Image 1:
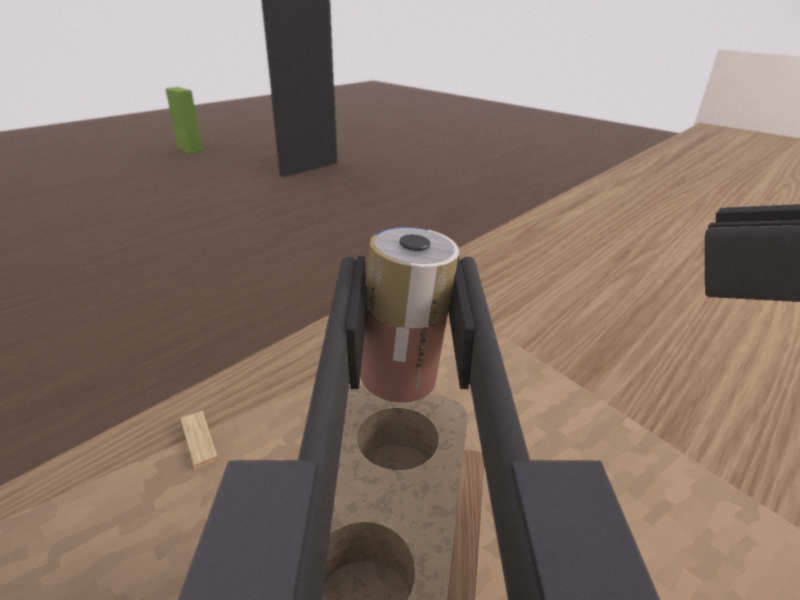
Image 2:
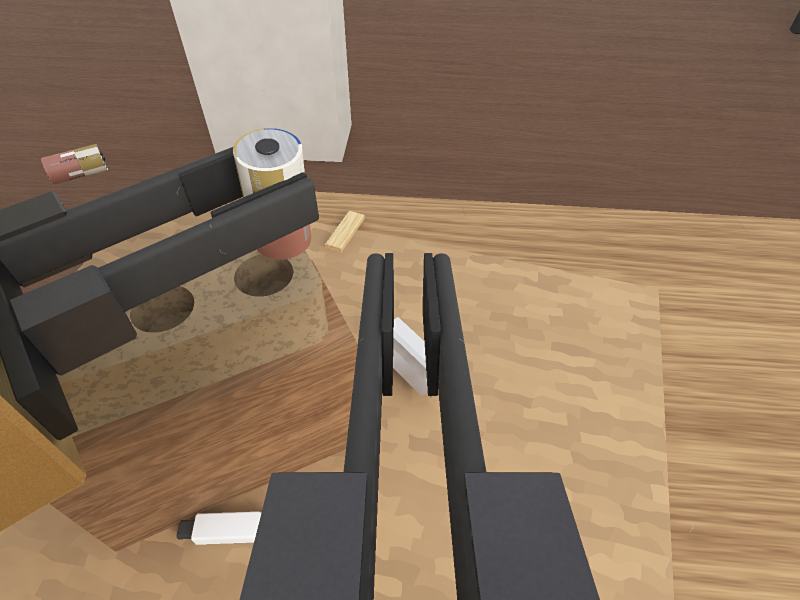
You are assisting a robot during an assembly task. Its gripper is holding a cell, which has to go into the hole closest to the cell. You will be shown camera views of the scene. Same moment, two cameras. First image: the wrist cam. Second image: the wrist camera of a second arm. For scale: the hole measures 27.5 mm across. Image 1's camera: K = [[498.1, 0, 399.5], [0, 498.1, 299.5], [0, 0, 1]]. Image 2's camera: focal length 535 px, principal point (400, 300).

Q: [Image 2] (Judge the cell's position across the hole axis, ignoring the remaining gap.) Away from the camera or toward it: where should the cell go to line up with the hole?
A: Toward it
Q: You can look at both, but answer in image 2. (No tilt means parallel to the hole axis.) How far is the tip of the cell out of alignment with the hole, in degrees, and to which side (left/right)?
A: 1.8 degrees, left
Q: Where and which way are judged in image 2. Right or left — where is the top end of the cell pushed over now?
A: It is pushed over to the right.
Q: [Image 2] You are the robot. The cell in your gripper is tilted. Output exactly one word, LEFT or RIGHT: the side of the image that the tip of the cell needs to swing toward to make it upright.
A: RIGHT
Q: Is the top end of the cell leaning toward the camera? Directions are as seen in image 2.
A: Yes
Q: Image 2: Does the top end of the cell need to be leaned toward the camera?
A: No
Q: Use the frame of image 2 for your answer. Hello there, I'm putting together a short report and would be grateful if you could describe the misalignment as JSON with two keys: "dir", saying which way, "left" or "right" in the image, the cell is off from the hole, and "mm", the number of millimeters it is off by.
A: {"dir": "right", "mm": 12.2}
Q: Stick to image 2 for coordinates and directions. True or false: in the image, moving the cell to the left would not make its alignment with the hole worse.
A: True
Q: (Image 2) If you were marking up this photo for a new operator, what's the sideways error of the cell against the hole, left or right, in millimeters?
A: Right, 12.2 mm
